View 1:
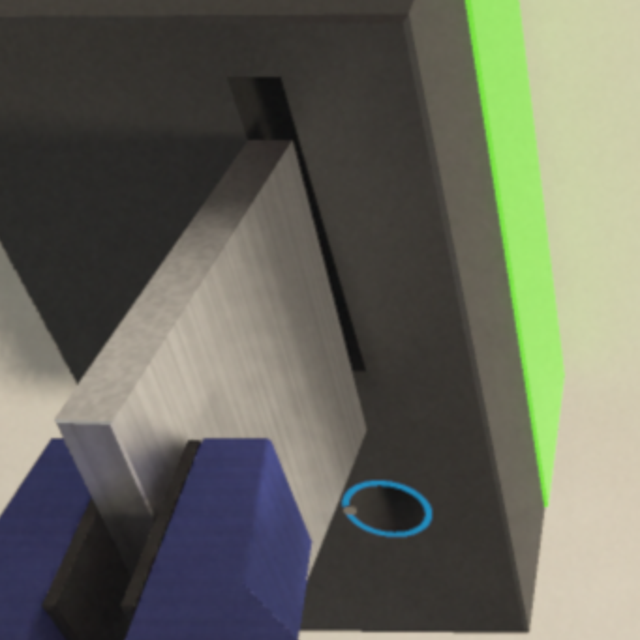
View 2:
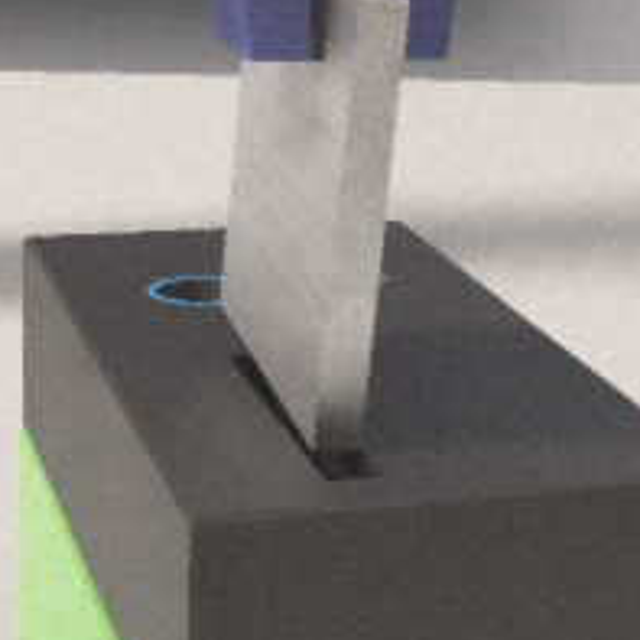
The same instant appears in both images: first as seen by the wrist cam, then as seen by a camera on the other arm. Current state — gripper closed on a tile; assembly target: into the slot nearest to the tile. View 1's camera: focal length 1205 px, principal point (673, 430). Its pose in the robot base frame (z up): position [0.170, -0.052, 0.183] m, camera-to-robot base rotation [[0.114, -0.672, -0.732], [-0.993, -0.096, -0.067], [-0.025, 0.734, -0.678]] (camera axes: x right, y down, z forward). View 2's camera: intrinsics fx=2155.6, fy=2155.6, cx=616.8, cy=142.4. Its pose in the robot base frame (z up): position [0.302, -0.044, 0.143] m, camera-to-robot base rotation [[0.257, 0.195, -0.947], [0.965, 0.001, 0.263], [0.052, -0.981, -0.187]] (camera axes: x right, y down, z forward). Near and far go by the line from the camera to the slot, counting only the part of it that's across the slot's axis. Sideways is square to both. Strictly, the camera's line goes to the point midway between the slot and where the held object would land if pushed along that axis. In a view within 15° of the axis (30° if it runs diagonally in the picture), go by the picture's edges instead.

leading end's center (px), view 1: (313, 298)
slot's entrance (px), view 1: (304, 240)
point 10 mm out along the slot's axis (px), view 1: (284, 293)
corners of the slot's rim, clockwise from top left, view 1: (226, 76), (280, 76), (366, 371), (323, 370)
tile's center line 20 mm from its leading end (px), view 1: (261, 400)
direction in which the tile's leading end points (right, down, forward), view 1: [0.08, -0.67, 0.74]
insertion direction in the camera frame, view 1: [0.02, -0.73, 0.68]
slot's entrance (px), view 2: (299, 411)
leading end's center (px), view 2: (284, 372)
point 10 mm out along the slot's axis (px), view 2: (301, 324)
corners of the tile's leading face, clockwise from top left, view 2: (219, 304), (260, 303), (359, 450), (312, 452)
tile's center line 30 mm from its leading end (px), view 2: (310, 118)
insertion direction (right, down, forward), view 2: [-0.05, 0.98, 0.19]
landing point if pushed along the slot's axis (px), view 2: (283, 391)
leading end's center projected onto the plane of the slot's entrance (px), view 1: (317, 286)

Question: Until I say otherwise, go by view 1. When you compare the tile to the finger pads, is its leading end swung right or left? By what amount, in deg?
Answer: right, 3°

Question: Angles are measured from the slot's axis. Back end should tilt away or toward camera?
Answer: away

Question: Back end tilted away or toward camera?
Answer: toward

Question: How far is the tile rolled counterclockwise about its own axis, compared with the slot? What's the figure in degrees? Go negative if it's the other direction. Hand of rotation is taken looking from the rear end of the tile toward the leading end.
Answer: 0

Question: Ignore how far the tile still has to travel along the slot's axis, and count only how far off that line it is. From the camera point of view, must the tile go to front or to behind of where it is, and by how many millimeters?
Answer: To front, 7 mm

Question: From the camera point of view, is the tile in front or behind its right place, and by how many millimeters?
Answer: Behind, 7 mm

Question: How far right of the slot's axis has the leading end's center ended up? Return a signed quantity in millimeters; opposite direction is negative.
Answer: +3

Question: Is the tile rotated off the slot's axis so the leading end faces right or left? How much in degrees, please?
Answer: right, 5°

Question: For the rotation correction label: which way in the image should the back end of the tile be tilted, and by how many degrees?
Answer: Right, 5°

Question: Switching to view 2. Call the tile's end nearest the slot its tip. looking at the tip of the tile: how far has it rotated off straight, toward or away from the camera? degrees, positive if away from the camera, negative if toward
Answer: +4°

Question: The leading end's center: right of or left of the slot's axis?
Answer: left

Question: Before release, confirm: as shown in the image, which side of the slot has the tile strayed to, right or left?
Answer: Left
